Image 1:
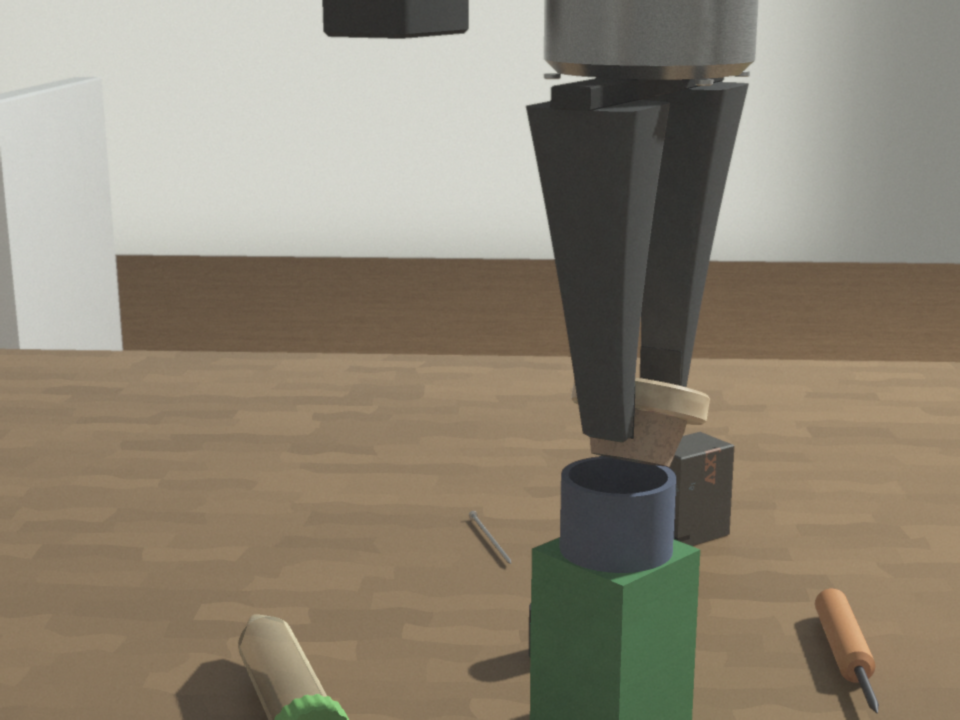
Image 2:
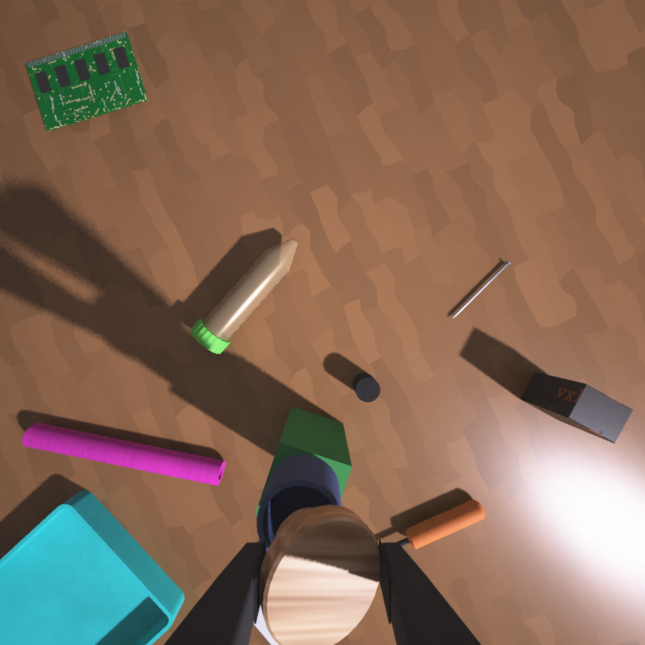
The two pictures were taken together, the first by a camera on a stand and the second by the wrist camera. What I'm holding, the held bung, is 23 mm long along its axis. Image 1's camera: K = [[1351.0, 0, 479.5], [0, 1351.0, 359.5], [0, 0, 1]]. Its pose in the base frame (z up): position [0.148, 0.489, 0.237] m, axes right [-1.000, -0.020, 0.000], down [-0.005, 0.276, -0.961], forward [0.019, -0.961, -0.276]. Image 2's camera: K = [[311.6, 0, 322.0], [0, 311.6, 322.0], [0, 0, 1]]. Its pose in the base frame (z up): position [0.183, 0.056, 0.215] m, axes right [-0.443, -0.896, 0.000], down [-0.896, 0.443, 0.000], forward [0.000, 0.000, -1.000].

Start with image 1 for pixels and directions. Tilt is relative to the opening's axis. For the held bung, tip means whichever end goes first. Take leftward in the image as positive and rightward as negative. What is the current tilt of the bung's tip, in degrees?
8°

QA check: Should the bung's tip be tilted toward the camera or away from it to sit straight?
The tip should be tilted 22° away from the camera.

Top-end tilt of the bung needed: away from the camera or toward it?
The top end needs tilting 22° toward the camera.
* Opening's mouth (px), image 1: (618, 475)
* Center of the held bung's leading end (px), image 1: (629, 459)
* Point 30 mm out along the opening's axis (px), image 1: (621, 381)
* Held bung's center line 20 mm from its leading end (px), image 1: (640, 395)
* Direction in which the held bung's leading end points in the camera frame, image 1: [-0.18, 0.98, -0.09]
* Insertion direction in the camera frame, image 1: [0.00, 0.96, 0.28]
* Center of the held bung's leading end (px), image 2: (303, 539)
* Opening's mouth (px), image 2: (299, 523)
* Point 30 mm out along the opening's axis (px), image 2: (292, 586)
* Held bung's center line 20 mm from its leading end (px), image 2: (324, 577)
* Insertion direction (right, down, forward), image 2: [0.00, 0.00, 1.00]
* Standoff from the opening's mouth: 4.9 mm
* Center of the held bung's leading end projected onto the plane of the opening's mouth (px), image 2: (304, 530)
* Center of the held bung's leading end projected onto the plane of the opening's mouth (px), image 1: (629, 475)

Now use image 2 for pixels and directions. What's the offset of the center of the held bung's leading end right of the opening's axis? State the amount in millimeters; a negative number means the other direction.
2.1

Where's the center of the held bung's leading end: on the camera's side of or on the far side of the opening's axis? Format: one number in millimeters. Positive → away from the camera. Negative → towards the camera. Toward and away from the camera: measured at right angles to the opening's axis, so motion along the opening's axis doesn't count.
2.8

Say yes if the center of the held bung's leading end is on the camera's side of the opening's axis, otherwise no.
No
